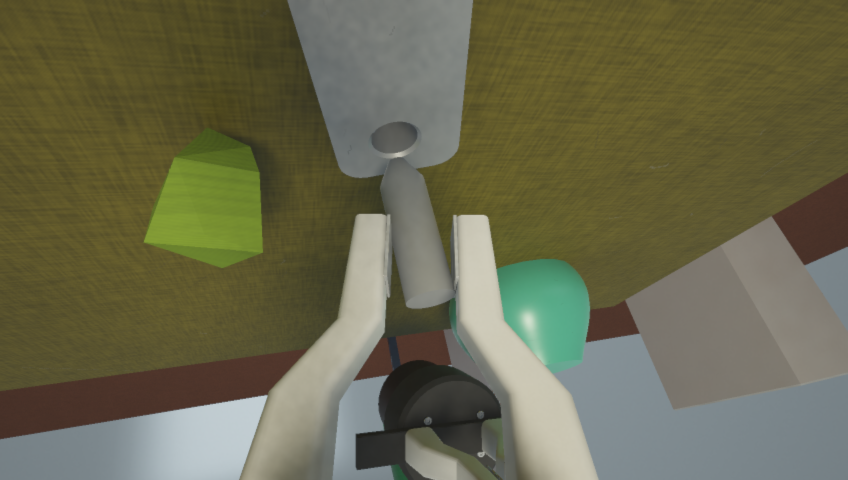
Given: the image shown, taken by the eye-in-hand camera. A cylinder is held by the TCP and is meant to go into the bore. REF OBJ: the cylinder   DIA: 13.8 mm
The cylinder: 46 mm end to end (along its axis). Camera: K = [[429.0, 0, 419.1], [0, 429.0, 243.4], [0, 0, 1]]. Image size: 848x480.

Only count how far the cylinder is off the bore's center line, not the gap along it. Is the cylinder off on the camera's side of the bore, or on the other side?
the other side

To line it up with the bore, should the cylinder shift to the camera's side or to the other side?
the camera's side

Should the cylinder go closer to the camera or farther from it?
Closer
